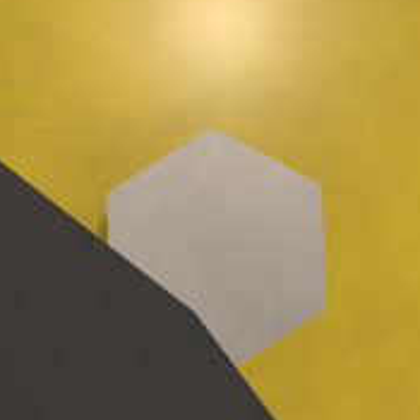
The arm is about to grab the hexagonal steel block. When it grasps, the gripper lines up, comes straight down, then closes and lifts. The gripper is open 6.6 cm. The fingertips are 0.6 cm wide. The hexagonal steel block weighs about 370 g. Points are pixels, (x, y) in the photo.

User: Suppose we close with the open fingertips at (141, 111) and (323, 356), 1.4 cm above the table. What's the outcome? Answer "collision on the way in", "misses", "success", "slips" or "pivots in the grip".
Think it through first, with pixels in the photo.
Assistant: Way in: clear.
The fingers overlap it by 1.6 cm from their tips.
Width at the pads: 4.2 cm
Once gripped, the pads press on it about 5° from head-on.
Weight: about 370 g
Center of mass: (210, 247), 0.6 cm horizontally from the middle of where it's gripped
The pads can hold that.
Answer: success
